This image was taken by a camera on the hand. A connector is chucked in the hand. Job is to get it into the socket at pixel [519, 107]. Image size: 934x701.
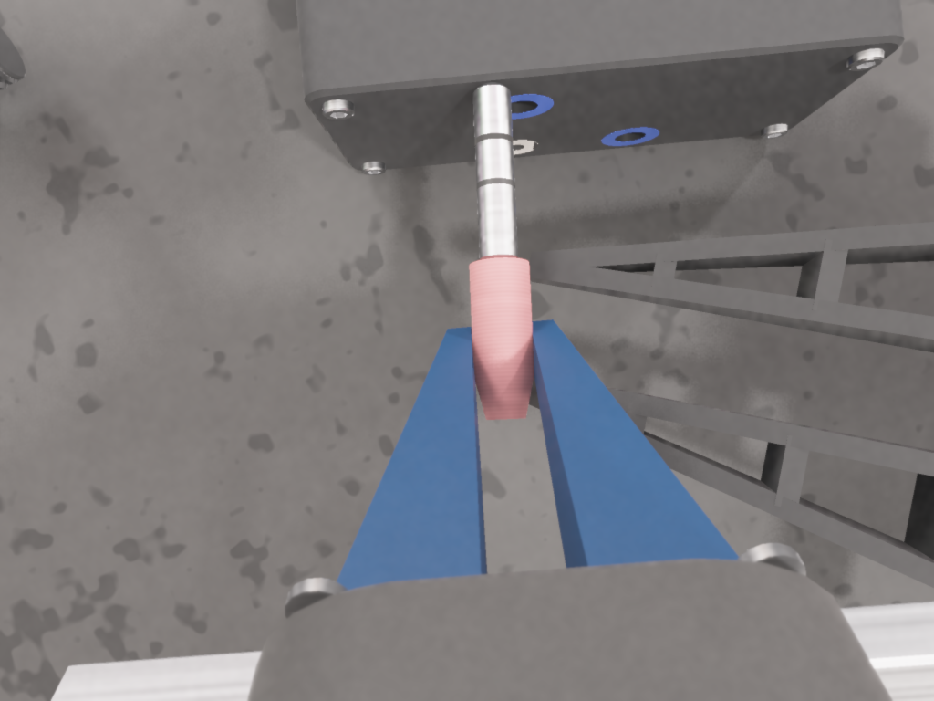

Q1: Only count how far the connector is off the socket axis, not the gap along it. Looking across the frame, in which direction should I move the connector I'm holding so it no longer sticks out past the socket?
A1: To the right.
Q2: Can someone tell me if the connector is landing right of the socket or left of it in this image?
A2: It's landing left of it.
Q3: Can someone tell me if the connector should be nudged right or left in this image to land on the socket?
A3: It should be nudged right.
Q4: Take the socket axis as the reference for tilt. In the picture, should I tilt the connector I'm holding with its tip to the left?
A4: Yes
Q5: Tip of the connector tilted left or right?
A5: Right
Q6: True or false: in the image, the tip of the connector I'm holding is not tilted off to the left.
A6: True
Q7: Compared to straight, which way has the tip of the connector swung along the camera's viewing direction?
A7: Away from the camera
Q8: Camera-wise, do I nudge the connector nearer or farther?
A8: farther
